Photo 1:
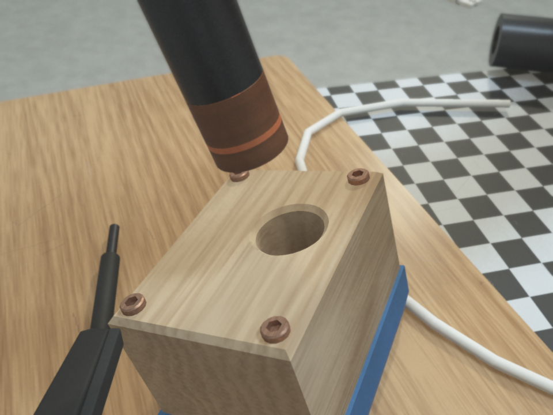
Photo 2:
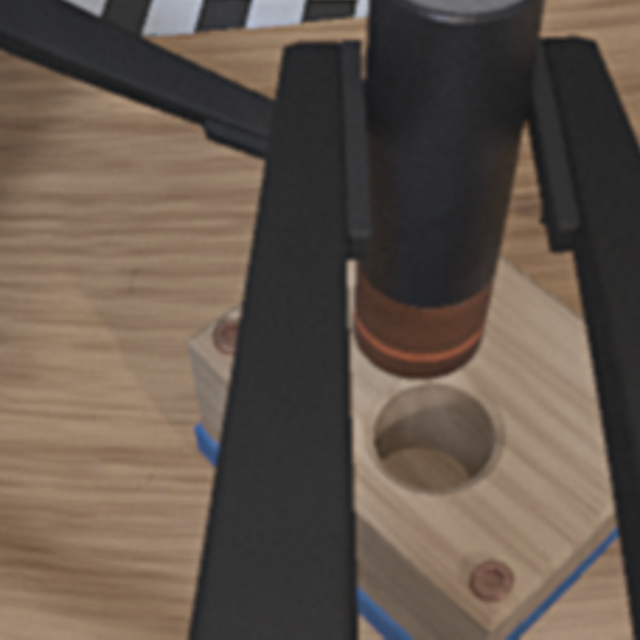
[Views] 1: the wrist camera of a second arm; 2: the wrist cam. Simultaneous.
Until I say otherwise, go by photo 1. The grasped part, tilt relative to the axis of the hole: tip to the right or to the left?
right

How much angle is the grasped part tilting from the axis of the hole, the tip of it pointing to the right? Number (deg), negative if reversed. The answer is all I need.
4

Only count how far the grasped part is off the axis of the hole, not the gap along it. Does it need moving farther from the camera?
Yes.

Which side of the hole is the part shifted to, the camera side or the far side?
The camera side, 5.6 mm.
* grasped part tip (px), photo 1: [252, 150]
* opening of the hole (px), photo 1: [288, 228]
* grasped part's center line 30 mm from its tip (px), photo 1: [200, 30]
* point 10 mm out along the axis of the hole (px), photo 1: [279, 198]
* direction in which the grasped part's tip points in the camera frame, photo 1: [0.33, 0.76, 0.56]
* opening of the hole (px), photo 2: [435, 432]
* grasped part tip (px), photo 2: [418, 327]
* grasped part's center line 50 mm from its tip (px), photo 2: [448, 69]
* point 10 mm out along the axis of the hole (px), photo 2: [441, 406]
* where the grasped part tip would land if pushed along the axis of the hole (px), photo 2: [403, 411]
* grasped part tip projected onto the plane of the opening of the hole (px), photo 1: [282, 242]

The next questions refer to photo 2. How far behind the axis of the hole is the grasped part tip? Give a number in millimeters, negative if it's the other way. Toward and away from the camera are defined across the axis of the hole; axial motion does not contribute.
2.7

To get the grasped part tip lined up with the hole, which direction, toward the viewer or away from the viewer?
toward
